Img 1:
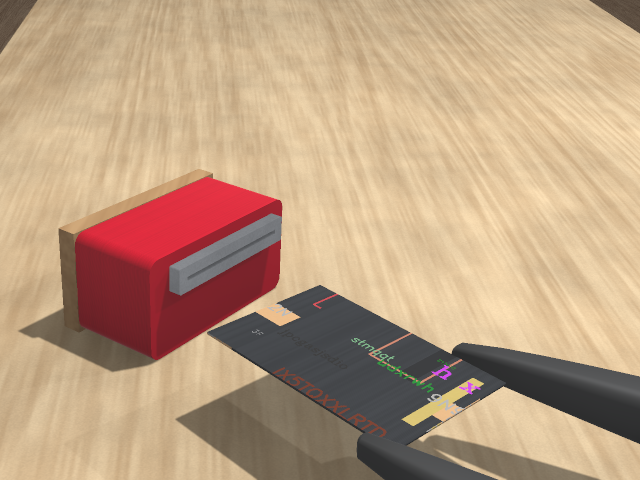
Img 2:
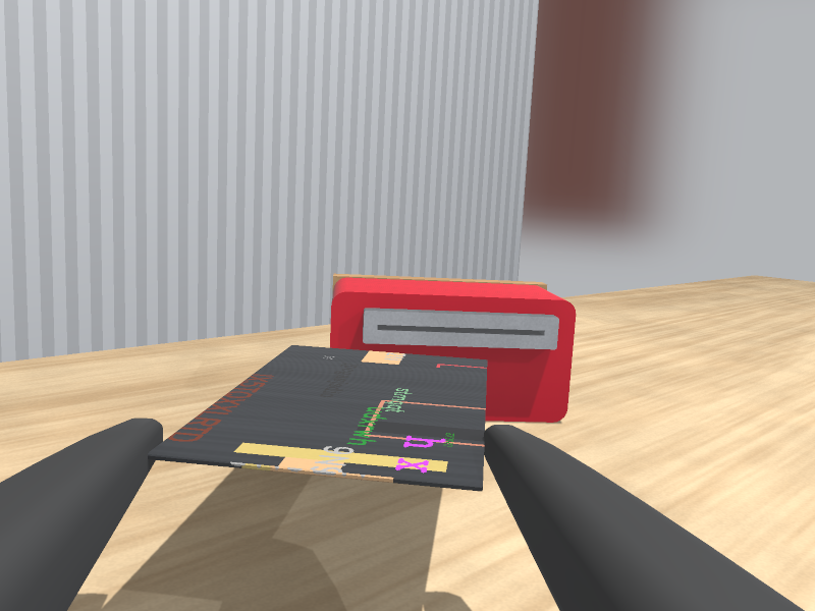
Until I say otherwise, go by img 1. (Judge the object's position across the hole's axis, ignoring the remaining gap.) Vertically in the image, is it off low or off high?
Low
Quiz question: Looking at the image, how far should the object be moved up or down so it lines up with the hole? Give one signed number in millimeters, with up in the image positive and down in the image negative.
+15 mm
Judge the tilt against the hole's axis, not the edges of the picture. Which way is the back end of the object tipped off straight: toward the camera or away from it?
The back end is tipped toward the camera.
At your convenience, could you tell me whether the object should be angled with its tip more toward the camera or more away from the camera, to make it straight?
Toward
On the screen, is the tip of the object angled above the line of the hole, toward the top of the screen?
Yes
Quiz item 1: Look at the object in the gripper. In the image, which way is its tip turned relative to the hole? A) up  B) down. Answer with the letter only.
A
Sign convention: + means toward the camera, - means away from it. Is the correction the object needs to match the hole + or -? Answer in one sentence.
The correction is -.
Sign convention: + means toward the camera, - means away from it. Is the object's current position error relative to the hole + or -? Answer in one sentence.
The error is +.
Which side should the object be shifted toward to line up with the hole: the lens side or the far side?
the far side
